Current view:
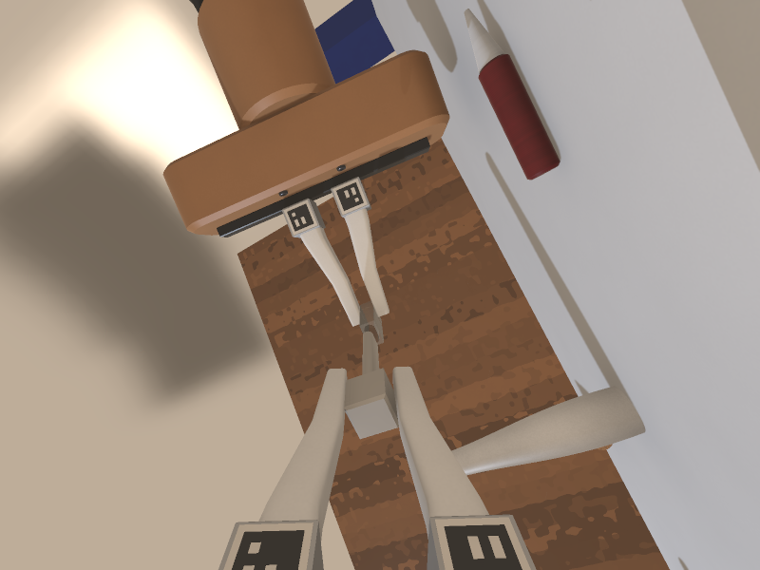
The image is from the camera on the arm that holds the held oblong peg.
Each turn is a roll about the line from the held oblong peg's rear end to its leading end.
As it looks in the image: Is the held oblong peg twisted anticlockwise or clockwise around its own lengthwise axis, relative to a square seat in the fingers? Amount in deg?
anticlockwise, 20°
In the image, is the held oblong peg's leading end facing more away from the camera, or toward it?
away
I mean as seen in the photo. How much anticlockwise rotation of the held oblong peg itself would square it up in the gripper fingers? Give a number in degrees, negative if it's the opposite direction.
-20
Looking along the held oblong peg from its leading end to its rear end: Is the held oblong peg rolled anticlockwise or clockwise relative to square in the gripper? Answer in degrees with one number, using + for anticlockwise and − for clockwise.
-20
